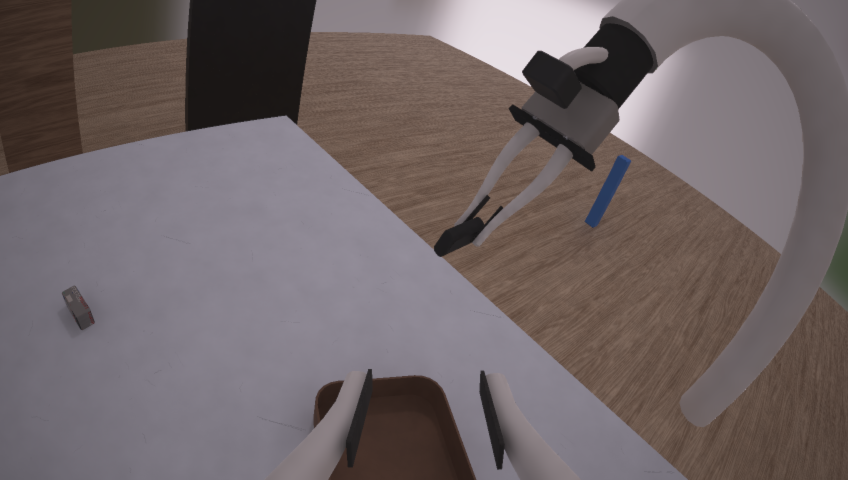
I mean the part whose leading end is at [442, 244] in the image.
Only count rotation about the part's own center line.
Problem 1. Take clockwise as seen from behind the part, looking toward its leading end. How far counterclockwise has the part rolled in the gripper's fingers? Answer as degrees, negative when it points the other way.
17
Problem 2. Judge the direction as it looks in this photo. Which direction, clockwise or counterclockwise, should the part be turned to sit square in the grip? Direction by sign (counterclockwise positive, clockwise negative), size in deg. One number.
17
